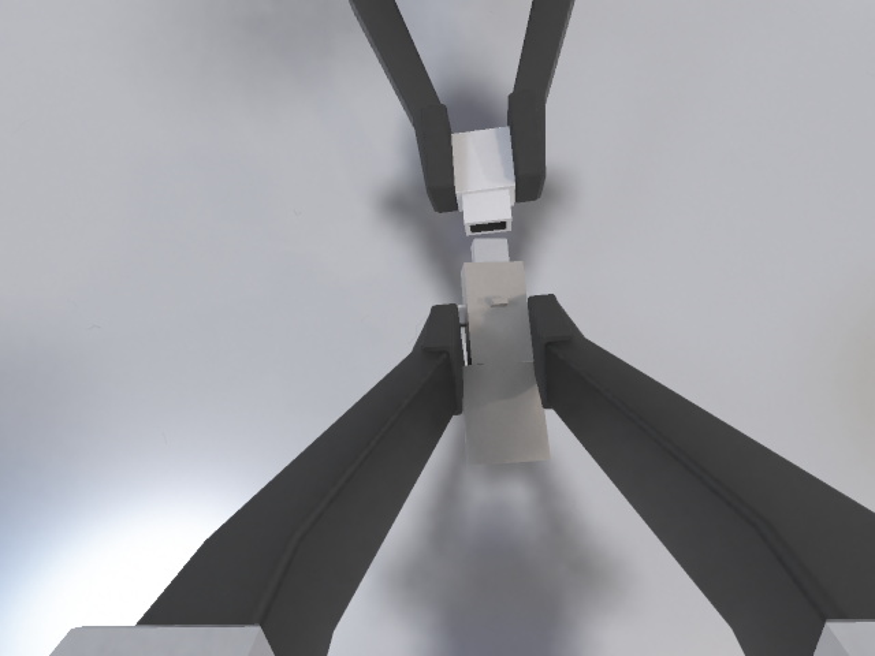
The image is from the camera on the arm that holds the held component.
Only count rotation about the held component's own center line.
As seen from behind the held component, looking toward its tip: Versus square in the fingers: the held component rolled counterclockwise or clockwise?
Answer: clockwise
